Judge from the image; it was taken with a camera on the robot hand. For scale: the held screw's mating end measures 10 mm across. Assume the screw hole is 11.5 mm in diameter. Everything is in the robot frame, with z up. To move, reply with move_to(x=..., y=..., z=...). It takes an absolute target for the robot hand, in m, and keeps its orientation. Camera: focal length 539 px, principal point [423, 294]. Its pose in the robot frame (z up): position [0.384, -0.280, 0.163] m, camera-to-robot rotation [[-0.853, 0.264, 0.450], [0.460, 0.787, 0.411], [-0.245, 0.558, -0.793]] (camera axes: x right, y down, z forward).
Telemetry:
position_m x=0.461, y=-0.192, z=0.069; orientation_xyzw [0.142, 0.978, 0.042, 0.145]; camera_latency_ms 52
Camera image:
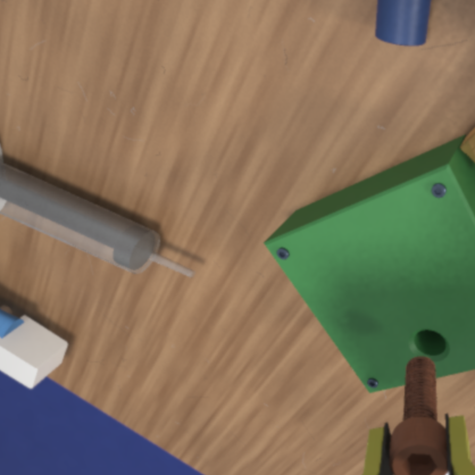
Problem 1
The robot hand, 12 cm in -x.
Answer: move_to(x=0.341, y=-0.192, z=0.069)
